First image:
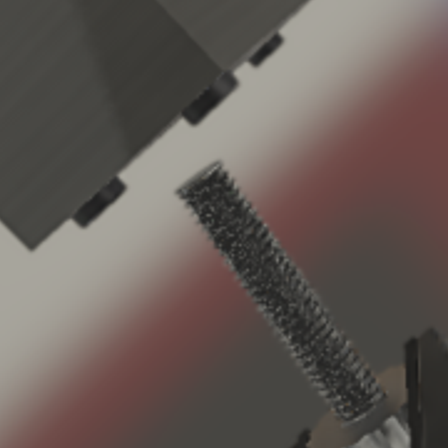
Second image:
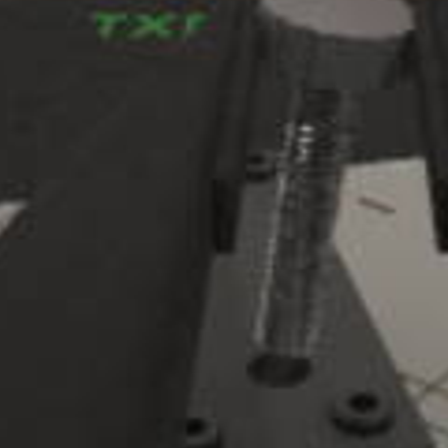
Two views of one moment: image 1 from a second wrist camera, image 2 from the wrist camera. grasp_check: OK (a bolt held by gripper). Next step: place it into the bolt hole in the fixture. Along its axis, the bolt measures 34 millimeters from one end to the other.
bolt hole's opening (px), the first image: (172, 124)
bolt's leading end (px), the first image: (197, 175)
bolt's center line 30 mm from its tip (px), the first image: (367, 412)
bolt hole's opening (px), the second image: (279, 369)
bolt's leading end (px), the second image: (285, 342)
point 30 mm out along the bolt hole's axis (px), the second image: (276, 90)
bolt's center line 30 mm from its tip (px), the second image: (333, 53)
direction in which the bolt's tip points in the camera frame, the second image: [-0.15, 0.94, 0.31]
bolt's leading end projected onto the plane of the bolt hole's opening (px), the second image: (286, 390)
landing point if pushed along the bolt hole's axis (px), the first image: (159, 135)
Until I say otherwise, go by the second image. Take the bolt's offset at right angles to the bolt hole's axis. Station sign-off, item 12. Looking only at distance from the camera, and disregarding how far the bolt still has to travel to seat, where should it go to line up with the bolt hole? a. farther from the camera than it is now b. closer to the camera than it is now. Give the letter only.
a
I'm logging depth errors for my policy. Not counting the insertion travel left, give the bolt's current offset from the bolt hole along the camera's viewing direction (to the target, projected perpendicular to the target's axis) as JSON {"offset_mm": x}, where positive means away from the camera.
{"offset_mm": -4}
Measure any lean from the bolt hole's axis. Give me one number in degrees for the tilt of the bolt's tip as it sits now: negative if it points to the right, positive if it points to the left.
+8.7°
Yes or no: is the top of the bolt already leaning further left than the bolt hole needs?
no
